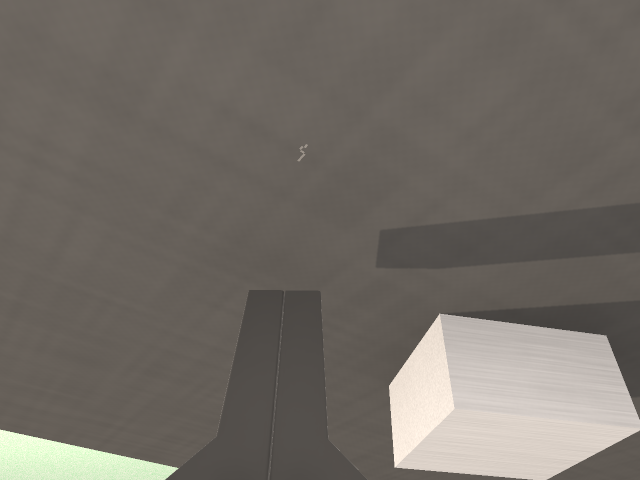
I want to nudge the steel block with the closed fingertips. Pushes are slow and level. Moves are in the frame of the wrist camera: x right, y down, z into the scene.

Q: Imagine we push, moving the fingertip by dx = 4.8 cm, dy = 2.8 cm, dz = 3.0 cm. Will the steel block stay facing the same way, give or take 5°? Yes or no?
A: Yes
